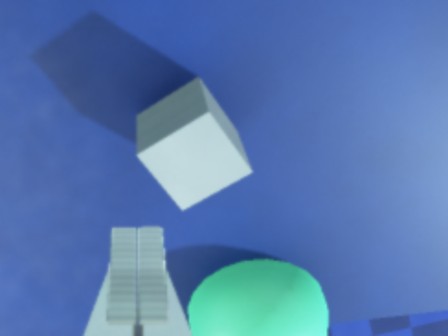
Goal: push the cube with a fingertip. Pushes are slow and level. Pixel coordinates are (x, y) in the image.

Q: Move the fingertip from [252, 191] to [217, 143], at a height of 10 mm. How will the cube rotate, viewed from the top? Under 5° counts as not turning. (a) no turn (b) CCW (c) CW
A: b

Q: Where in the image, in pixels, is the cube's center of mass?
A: [190, 142]

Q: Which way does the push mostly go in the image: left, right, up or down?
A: up
